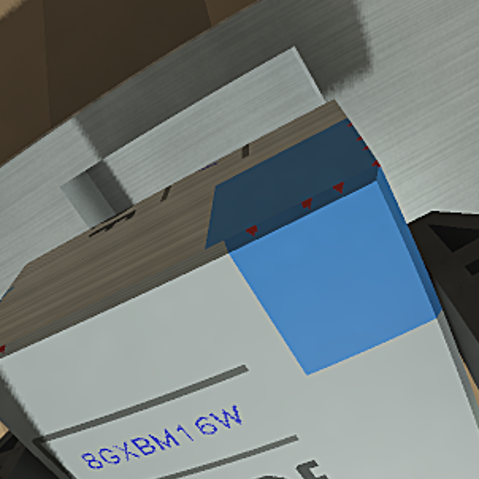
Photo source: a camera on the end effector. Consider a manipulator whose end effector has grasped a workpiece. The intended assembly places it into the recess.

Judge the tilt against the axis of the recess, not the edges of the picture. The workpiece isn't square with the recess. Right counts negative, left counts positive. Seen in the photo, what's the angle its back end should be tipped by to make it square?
-2°
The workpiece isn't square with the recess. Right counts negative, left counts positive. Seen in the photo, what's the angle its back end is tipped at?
2°
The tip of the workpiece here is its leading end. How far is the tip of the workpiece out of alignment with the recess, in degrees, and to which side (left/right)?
2 degrees, right
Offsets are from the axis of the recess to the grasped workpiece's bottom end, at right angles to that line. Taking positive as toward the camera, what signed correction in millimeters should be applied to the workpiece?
+2.7 mm
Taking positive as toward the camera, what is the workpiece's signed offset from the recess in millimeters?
-2.7 mm
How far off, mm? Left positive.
-1.4 mm
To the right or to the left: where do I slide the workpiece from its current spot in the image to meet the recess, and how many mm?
To the left, 1.4 mm
